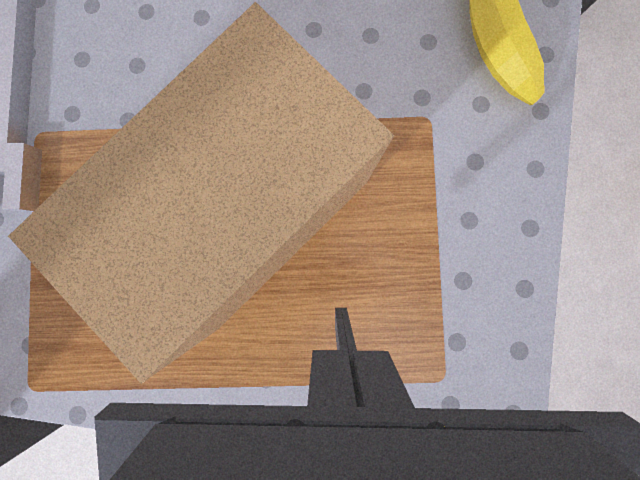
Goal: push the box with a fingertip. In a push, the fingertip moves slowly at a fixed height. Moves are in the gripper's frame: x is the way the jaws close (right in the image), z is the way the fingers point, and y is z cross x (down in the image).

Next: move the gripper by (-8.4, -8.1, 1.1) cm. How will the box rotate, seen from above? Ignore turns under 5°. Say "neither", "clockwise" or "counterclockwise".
neither

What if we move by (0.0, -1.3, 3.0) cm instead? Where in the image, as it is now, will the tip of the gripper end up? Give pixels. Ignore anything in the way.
(338, 283)

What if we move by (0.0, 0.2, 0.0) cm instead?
(340, 318)

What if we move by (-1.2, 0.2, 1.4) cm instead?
(321, 310)

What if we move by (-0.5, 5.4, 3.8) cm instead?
(331, 364)

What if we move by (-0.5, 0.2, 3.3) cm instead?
(331, 302)

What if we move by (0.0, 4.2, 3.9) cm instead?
(337, 350)

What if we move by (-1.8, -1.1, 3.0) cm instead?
(313, 286)
